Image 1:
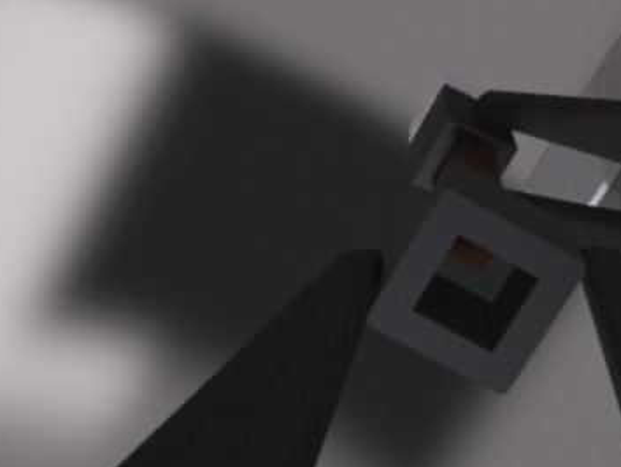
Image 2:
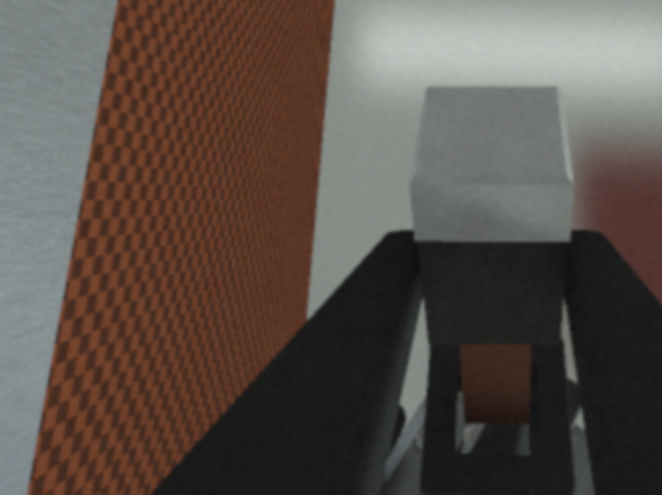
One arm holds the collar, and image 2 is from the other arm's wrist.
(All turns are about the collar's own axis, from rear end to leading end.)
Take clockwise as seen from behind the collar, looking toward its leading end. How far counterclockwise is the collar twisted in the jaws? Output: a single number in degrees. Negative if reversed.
-31
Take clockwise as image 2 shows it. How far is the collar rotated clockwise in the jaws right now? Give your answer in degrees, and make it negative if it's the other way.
-31
